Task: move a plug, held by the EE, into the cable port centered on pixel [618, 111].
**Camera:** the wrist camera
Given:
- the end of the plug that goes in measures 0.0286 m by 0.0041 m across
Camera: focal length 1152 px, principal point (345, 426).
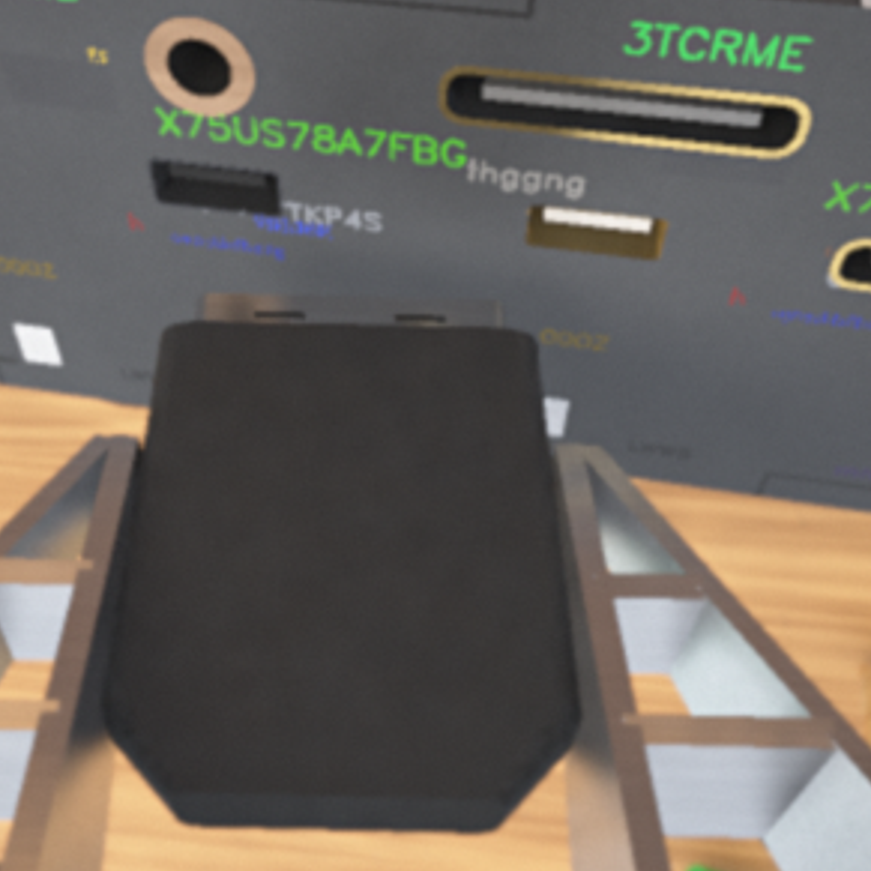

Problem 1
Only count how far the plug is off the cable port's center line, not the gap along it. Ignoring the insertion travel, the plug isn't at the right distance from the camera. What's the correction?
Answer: Bring it closer to the camera.
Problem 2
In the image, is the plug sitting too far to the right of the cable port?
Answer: No
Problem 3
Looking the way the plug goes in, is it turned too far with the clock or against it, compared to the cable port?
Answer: With it
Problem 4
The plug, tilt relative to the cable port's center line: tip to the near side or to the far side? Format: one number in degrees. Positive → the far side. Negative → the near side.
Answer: 1
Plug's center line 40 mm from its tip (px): (340, 712)
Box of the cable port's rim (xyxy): [446, 72, 798, 150]
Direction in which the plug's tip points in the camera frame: [0.02, -0.78, 0.63]
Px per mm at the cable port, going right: 12.1
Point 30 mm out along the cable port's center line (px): (594, 378)
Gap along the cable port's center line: 10.0 mm
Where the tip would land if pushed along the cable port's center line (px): (370, 238)
